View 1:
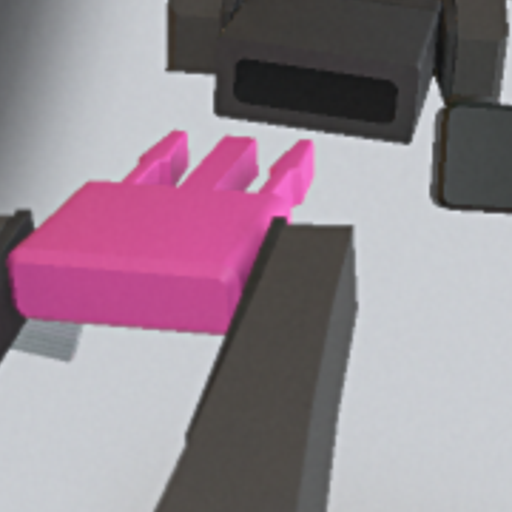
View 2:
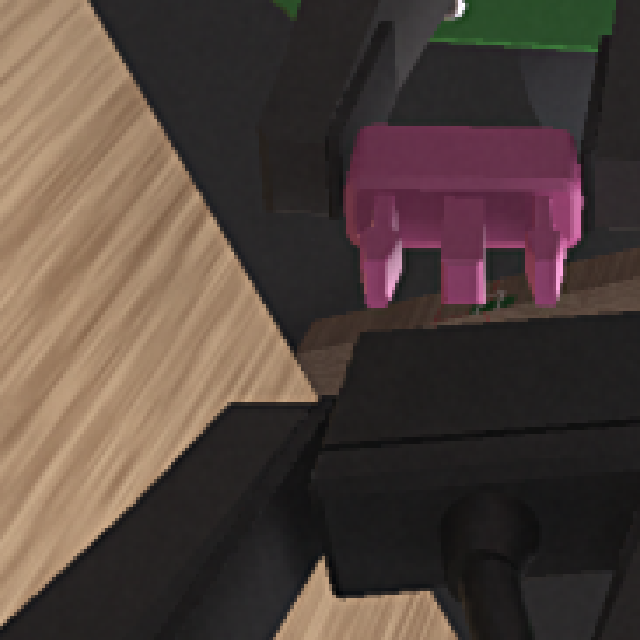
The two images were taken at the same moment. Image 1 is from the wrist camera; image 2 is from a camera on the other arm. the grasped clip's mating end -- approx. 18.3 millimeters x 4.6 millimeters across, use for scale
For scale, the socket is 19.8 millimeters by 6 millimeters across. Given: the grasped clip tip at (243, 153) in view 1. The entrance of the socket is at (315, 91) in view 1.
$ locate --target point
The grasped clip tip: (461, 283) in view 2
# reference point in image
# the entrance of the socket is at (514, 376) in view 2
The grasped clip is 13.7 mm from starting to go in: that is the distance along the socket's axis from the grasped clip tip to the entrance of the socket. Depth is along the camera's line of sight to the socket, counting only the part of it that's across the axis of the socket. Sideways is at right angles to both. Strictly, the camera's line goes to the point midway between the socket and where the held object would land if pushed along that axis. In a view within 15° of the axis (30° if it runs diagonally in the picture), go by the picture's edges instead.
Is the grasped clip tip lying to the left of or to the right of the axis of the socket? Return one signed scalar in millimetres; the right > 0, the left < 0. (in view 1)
-4.1
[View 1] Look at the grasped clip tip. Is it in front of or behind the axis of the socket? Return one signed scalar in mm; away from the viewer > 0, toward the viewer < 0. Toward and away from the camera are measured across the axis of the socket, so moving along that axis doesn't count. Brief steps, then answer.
View 1: leading end at (243, 153), socket at (315, 91)
View 2: leading end at (461, 283), socket at (514, 376)
Let g be the gap along the axis, d the offset away from view 1's camera, and s the offset to the right in view 1
s ≈ -4.1 mm
In view 1 it looks 9.9 mm out along the axis: 0.45 g + 0.89 d + 0.02 s = 9.9
In view 2 it looks -5.8 mm across the axis (right is positive): -0.59 d + 0.81 s = -5.8
Solving: g = 13.9 mm, d = 4.2 mm
So: 4.2
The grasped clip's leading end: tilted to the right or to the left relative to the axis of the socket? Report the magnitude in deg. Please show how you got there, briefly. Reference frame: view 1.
Leading end at (243, 153)
30 mm back along its center line: (141, 272)
If it were straight, that would be at (168, 290)
The difference has a component of 31.9 px to the left
At about 10.72 px/mm, that's 31.9 / 10.72 = 3.0 mm
Its tail end leans asin(3.0 / 30) = 6° that way, so its leading end points to the right
So: right, 6°
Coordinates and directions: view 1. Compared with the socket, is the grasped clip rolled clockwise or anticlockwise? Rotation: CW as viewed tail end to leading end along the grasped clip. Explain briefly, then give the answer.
Across its leading end, its midline runs from (172, 148) to (314, 158)
Matched to the socket, that would run from (172, 140) to (314, 166)
So it's rolled about 7° anticlockwise
So: anticlockwise
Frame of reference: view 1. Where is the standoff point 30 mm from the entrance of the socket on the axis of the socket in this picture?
(258, 208)
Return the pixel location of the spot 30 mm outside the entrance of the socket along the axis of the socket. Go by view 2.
(537, 230)
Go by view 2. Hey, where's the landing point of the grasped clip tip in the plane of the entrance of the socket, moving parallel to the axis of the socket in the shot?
(445, 355)
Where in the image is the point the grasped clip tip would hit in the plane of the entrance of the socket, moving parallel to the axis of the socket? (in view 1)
(270, 103)
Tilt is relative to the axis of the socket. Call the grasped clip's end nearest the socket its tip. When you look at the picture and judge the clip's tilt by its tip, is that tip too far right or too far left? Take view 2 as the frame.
The tip is too far right.
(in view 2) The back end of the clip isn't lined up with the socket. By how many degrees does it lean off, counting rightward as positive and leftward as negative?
-4°
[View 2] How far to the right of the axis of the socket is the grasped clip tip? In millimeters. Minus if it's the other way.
-5.9
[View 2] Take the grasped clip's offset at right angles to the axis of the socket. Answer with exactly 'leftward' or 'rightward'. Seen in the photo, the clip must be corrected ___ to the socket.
rightward
